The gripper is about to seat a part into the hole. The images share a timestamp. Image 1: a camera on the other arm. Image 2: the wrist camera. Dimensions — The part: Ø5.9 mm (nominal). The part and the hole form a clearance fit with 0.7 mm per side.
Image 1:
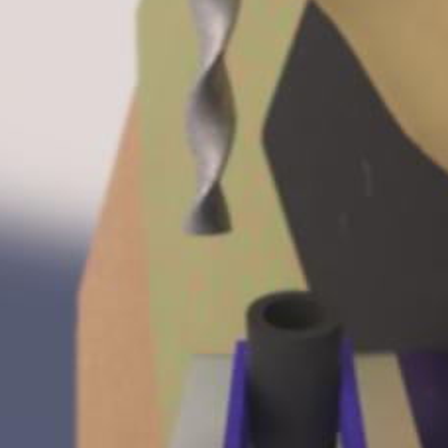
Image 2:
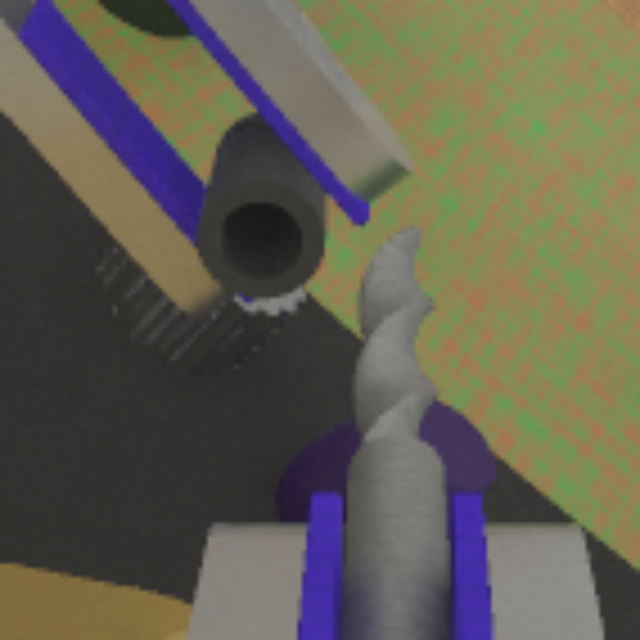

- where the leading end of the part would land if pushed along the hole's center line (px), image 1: (209, 288)
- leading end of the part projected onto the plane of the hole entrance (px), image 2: (394, 221)
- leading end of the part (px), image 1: (207, 230)
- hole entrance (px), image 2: (260, 240)
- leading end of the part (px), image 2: (397, 253)
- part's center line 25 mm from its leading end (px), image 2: (396, 391)
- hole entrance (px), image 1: (294, 313)

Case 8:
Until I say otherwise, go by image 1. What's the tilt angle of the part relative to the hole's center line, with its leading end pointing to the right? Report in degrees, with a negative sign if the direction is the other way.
-3

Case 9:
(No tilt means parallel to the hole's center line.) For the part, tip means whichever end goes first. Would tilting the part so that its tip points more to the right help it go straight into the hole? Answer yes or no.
yes
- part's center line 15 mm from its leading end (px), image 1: (210, 109)
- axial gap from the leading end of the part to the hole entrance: 7.9 mm
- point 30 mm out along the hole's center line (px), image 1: (296, 61)

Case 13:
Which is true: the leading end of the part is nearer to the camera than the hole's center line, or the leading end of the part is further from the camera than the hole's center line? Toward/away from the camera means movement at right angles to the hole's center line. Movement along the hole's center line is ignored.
further

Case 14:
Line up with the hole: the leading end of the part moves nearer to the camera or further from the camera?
nearer

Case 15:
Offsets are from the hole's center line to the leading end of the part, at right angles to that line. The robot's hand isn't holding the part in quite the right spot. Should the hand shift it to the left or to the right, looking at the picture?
It should shift it to the right.

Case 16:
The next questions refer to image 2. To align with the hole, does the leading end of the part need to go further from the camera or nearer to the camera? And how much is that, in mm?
2.2 mm further
